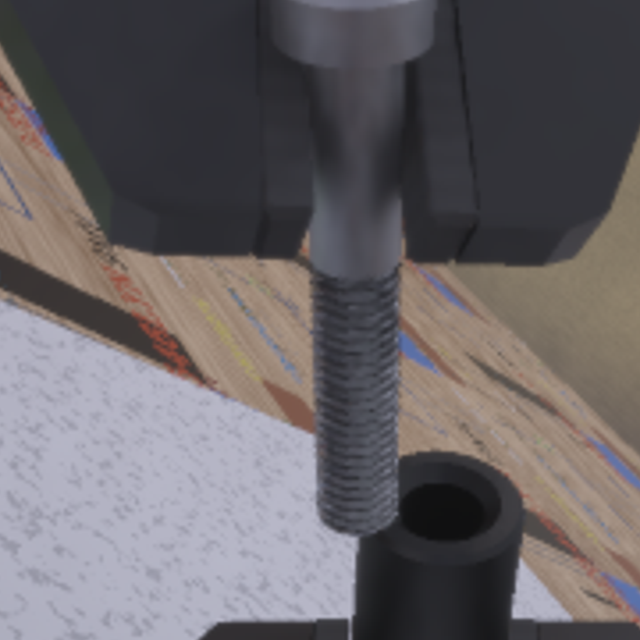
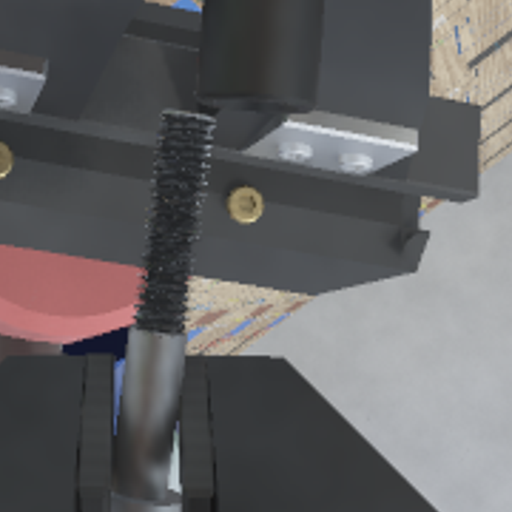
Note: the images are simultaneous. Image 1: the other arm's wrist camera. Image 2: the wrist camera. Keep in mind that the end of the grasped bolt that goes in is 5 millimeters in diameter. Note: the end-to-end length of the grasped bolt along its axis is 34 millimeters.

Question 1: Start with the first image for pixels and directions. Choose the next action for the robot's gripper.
Tilt the grasped bolt's back end 3 deg to the right, pivoting on its tip. Move the grasped bolt 5.2 mm to the right and 2.5 mm away from the viewer. Then push it straight in.
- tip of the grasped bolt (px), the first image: (357, 509)
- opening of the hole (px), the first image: (443, 500)
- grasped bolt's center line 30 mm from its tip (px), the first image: (353, 45)
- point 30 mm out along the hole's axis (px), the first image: (487, 50)
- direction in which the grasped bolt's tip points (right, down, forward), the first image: [-0.02, 0.85, 0.52]
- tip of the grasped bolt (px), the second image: (188, 114)
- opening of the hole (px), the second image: (255, 106)
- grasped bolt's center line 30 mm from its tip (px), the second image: (138, 484)
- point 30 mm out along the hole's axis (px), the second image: (229, 484)
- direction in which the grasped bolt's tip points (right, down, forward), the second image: [0.14, -0.97, 0.19]
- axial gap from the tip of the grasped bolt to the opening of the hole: 1.0 mm
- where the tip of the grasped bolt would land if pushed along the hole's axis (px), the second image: (189, 102)
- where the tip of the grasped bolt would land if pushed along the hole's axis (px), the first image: (356, 522)
